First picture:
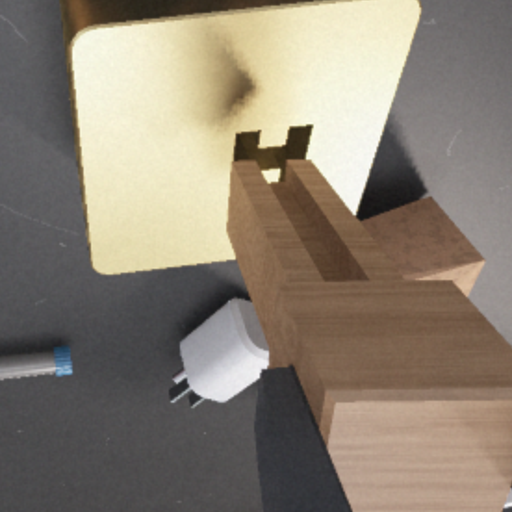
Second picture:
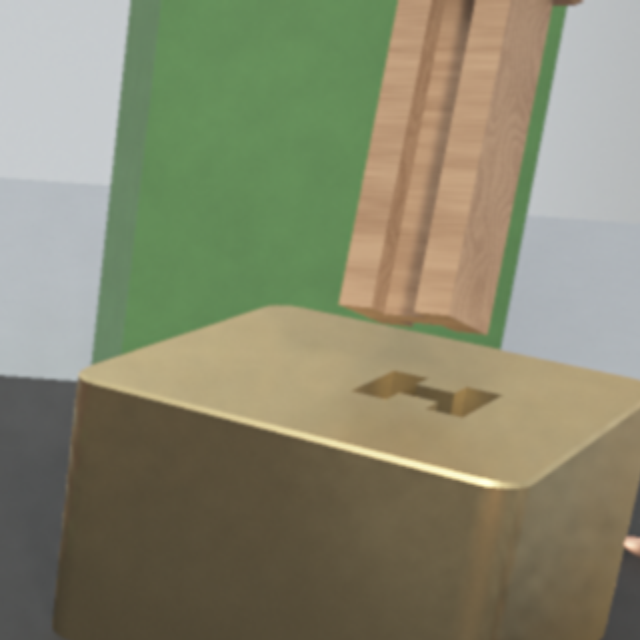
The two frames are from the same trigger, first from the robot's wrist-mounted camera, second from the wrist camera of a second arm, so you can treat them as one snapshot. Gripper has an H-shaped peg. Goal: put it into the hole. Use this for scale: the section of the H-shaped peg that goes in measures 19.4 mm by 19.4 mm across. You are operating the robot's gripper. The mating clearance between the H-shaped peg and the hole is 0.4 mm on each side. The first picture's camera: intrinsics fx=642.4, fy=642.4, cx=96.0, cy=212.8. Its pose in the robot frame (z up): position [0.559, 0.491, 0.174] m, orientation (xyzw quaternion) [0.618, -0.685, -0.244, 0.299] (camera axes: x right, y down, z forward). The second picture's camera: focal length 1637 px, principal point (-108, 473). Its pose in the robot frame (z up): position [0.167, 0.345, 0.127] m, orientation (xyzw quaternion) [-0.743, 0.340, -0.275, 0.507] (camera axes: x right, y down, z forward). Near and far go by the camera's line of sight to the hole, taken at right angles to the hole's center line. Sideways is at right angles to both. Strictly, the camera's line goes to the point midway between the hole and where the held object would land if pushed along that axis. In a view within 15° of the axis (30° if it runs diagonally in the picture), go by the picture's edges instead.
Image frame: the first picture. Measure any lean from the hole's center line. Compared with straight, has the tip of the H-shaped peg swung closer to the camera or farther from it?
farther

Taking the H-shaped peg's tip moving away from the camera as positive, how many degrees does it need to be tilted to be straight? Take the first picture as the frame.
-19°
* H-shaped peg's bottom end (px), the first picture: (267, 196)
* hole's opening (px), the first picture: (269, 158)
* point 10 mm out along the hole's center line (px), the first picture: (281, 184)
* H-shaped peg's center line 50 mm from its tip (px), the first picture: (331, 313)
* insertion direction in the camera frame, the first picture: [-0.11, -0.70, 0.70]
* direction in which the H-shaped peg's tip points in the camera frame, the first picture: [0.01, -0.45, 0.89]
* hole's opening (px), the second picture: (427, 393)
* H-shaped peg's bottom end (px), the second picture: (413, 319)
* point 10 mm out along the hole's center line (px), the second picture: (436, 338)
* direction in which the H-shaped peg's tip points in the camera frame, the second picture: [-0.19, 0.98, 0.02]
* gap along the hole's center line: 12.6 mm
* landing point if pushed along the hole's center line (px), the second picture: (401, 388)
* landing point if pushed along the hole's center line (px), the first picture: (253, 163)

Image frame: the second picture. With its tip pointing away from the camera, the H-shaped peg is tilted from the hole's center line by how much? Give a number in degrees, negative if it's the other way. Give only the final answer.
-20

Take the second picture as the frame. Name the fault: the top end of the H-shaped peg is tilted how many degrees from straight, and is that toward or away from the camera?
20 degrees away from the camera
